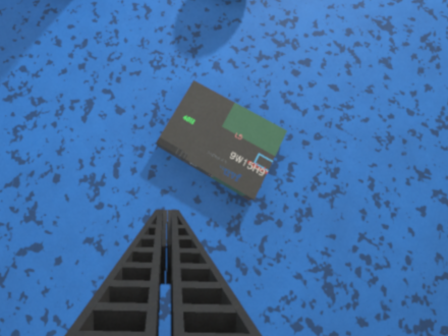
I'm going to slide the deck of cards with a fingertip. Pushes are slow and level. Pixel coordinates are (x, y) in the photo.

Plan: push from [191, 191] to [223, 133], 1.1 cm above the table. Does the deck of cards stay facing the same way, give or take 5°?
Yes.
